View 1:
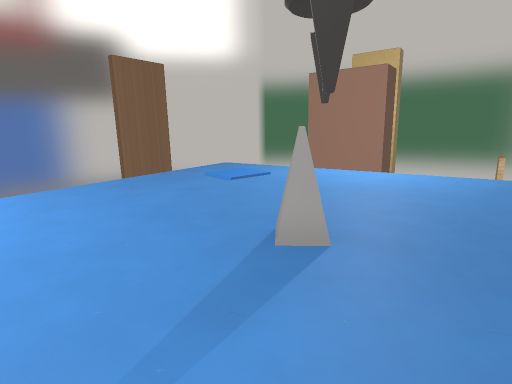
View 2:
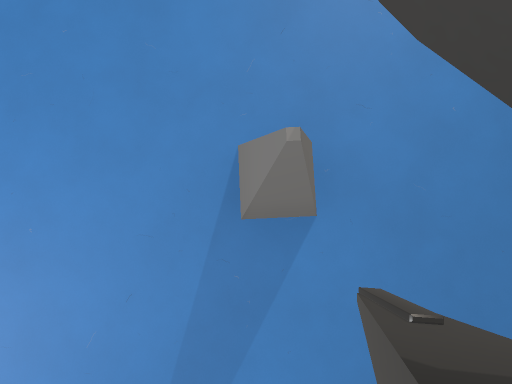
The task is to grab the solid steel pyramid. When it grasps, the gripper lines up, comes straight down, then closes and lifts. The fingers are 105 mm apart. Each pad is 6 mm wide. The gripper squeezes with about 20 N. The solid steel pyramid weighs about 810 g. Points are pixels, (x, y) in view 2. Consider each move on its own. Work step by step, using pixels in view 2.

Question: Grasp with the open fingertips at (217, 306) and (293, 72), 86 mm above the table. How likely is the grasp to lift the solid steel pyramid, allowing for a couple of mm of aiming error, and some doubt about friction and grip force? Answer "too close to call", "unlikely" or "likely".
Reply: Way in: clear.
The fingers overlap it by 15 mm from their tips.
They only catch its edge, so the first finger pushes it aside.
Answer: unlikely

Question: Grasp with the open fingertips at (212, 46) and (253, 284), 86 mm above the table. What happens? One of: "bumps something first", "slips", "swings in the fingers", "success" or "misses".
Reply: Way in: clear.
Between the pads: nothing. They close 13 mm to the side of it.
Answer: misses
